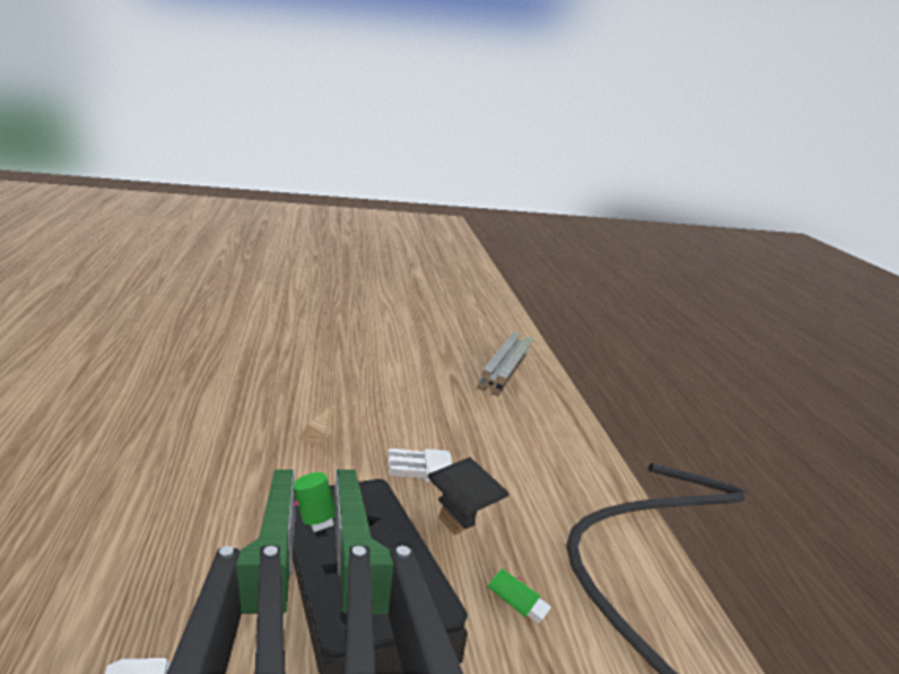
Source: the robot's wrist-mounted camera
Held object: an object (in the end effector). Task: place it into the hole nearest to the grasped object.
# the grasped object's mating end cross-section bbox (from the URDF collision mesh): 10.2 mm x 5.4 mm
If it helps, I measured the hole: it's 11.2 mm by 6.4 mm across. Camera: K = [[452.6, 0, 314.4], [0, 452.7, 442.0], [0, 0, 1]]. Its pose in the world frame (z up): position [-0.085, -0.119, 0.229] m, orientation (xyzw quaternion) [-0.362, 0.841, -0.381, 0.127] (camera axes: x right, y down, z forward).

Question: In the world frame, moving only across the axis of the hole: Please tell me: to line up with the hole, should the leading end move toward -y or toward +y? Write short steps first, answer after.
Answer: Move to the right ≈ 6.9 mm, along [-0.75, -0.66, 0.05]
Move further from the camera ≈ 0.1 mm, along [0.64, -0.75, -0.17]
y: 6.9 × -0.66 + 0.1 × -0.75 = -4.6 mm
Answer: -y
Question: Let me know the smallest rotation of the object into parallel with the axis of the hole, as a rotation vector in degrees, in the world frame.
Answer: [13, -5, -2]
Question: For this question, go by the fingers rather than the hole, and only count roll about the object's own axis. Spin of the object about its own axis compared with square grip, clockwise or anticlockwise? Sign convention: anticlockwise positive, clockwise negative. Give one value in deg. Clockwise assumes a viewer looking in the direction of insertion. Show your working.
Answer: Across its leading end, its midline runs from (313, 528) to (331, 521)
Square in the fingers, that would run from (312, 526) to (332, 523)
So it's rolled about 15° anticlockwise
Answer: +15
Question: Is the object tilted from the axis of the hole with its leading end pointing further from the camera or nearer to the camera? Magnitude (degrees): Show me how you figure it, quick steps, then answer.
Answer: Leading end at (322, 524)
30 mm back along its center line: (309, 480)
If it were straight, that would be at (324, 475)
The difference has a component of 4.7 px nearer to the camera
At about 1.36 px/mm, that's 4.7 / 1.36 = 3.5 mm
Its tail end leans asin(3.5 / 30) = 7° that way, so its leading end points further from the camera
Answer: further, 7°
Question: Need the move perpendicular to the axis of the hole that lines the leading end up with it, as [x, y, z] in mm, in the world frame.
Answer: [-5.1, -4.6, 0.3]
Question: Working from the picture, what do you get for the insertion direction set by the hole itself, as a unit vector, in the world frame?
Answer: [-0.15, 0.09, -0.98]
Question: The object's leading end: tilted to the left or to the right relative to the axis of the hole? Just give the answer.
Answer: right
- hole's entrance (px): (333, 567)
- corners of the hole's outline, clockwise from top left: (321, 564), (342, 561), (345, 570), (325, 574)
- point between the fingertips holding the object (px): (314, 490)
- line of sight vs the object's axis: 42°
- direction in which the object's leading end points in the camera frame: [0.20, 0.76, 0.61]
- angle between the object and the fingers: 79°
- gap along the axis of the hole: 29.7 mm
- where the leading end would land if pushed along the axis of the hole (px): (320, 566)
